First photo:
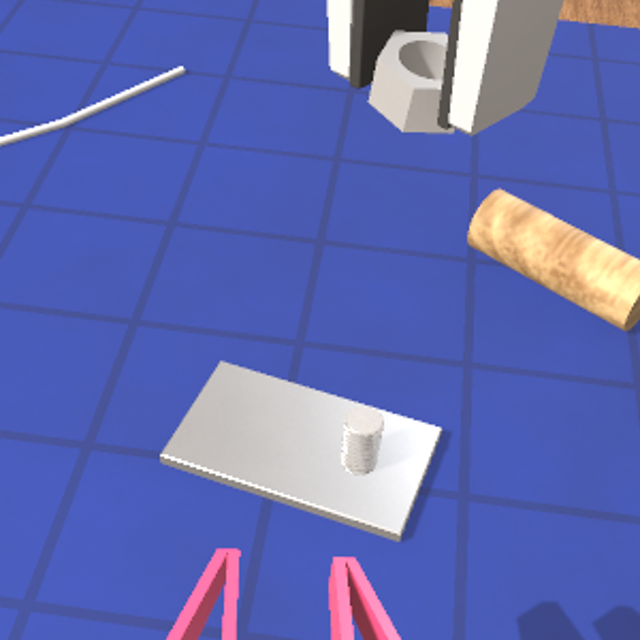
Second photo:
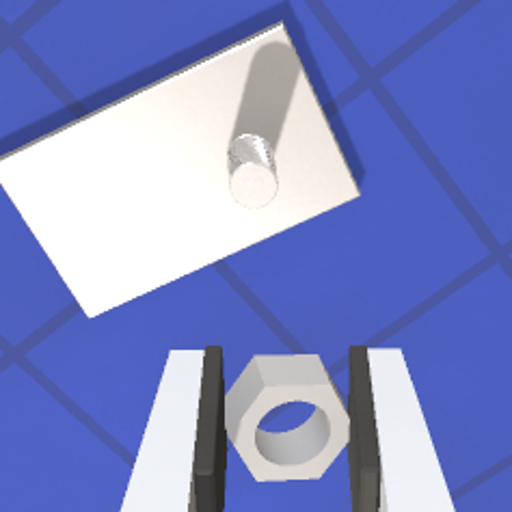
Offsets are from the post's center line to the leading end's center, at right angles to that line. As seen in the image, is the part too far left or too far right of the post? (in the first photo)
Too far right
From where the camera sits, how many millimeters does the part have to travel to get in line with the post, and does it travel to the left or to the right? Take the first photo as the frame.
1 mm, to the left
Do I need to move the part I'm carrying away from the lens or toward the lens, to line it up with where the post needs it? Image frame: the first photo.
I need to move it toward the lens.
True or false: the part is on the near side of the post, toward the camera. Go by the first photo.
False
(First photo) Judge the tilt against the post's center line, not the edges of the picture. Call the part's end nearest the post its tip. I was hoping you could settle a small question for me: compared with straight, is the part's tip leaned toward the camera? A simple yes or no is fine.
No
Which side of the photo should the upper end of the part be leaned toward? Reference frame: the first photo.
The left.
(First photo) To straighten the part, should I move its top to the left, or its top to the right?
Top to the left
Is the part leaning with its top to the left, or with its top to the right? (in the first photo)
Top to the right
